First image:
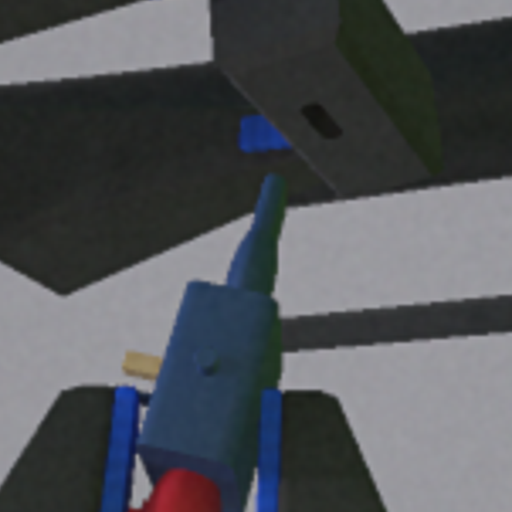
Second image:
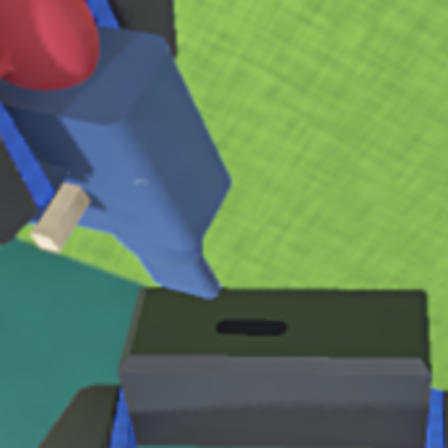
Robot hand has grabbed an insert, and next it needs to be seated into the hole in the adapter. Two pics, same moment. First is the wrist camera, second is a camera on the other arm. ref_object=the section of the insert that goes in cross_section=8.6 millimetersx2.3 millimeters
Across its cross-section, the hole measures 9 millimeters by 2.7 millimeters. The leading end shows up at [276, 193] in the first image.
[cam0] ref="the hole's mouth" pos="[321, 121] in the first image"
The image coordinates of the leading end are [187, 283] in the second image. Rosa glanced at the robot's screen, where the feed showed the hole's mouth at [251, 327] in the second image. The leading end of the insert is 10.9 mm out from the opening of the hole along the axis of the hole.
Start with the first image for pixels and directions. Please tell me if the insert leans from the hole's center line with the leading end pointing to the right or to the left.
Right
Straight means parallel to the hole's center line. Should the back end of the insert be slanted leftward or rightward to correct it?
It should be slanted rightward.
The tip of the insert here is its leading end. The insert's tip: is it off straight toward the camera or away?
Away, by 4°.
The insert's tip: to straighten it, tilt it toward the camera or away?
Toward, by 4°.
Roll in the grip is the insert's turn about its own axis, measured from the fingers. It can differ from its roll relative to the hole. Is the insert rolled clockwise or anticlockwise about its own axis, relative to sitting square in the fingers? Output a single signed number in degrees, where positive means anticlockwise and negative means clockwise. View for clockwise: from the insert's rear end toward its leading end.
+1
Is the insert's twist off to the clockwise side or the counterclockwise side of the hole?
clockwise
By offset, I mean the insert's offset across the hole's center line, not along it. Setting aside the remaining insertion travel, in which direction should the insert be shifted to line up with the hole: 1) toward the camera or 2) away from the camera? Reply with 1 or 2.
2
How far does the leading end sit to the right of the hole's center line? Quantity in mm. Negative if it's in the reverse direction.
-5.9
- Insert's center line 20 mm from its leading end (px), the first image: [229, 356]
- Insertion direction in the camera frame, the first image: [-0.08, -0.91, 0.40]
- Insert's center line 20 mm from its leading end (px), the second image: [115, 172]
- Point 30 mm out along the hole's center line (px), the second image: [228, 116]
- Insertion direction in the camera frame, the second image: [0.00, 0.71, 0.70]
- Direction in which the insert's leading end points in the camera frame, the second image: [0.18, 0.49, 0.85]
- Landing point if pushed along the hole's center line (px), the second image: [199, 350]
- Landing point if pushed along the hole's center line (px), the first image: [269, 108]
